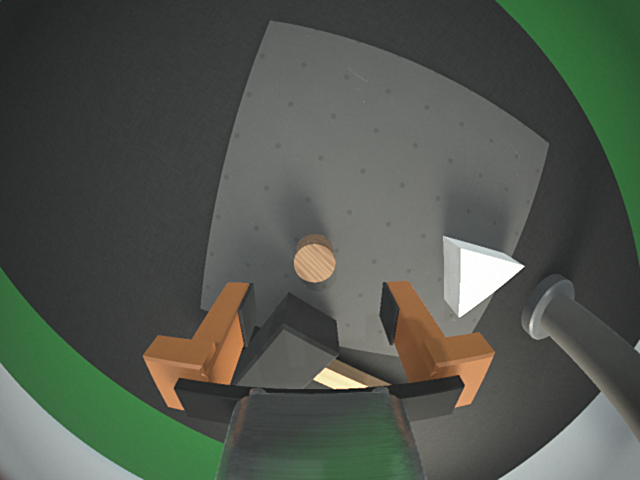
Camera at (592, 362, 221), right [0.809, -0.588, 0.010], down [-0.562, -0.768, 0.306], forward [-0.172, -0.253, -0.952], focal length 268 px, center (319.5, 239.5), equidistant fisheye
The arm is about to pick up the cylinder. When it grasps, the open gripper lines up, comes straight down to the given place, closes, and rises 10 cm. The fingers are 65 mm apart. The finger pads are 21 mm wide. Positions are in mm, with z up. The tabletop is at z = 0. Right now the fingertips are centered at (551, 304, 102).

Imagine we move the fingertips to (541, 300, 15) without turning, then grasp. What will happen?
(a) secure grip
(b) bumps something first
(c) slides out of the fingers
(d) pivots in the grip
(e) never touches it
a

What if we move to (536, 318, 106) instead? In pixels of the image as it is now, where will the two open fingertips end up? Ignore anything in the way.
(215, 298) and (342, 299)

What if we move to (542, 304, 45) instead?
(263, 265) and (353, 265)

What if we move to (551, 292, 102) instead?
(271, 317) and (392, 314)

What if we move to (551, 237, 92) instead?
(329, 363) and (424, 356)
